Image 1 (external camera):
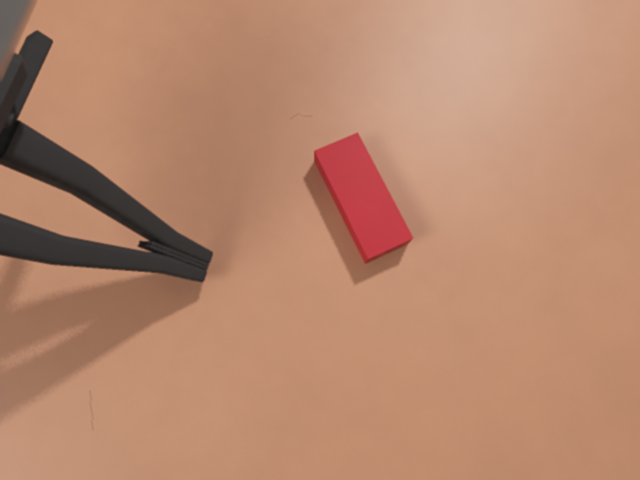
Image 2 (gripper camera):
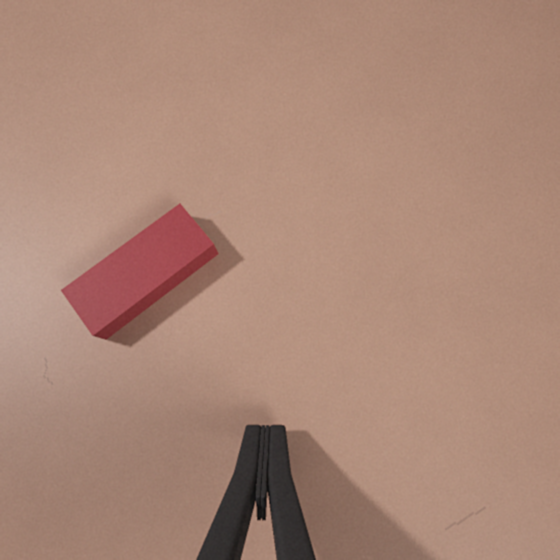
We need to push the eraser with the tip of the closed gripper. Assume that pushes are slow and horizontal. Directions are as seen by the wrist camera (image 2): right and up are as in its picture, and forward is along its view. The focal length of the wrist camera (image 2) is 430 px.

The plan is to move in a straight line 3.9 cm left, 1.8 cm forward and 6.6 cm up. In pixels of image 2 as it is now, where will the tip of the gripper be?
(173, 260)

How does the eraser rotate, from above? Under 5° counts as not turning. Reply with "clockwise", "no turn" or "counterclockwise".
counterclockwise
